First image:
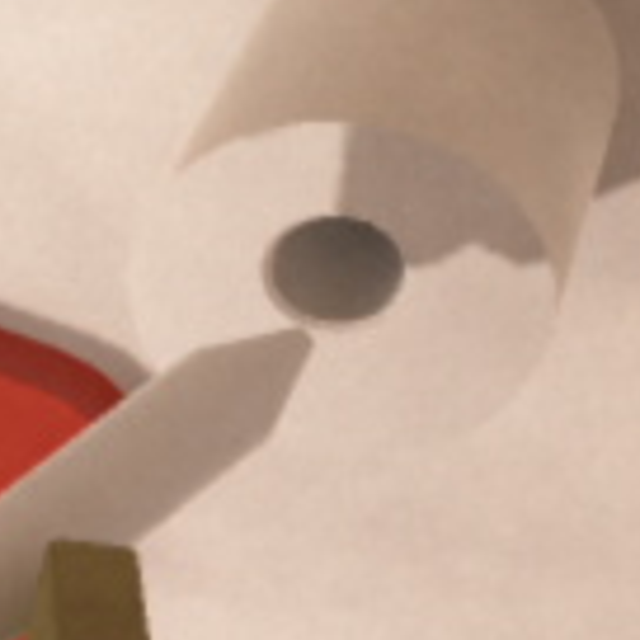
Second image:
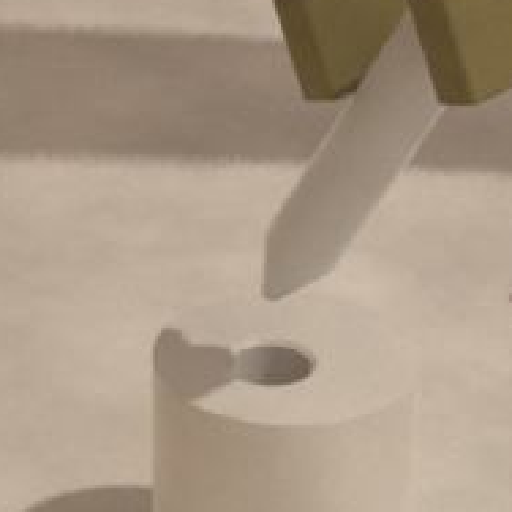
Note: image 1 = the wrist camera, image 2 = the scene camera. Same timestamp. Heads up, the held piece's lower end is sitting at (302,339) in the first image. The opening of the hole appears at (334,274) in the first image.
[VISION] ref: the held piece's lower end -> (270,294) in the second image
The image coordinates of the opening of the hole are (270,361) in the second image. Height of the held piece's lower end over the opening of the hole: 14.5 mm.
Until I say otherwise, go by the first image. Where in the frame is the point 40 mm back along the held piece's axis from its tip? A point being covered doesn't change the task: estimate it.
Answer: (50,533)
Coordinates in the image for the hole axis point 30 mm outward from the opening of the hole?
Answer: (269,425)
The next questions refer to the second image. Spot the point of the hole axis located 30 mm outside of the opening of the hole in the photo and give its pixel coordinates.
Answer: (274,215)
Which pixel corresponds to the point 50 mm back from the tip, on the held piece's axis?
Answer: (401,97)
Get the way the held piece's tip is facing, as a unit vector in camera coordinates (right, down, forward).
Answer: [-0.48, 0.65, 0.60]
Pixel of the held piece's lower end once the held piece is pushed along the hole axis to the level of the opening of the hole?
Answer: (268,363)
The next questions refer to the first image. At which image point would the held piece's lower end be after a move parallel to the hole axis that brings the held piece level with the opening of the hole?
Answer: (332,269)
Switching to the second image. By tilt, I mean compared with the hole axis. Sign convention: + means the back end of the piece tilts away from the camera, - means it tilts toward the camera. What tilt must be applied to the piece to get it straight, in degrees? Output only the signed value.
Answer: +15
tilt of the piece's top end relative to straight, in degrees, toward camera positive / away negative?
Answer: +15°
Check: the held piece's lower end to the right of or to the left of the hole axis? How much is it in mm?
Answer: left, 0.3 mm
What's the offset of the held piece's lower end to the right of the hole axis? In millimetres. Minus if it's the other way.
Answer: -0.3
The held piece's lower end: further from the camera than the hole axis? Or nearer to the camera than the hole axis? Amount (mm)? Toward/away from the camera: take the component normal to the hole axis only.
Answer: nearer, 0.7 mm
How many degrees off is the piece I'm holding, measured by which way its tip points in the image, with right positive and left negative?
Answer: -24°
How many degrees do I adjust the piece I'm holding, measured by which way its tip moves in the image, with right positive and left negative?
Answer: 24°
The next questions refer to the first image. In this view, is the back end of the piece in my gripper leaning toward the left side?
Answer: Yes
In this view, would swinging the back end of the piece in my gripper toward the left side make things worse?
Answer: Yes
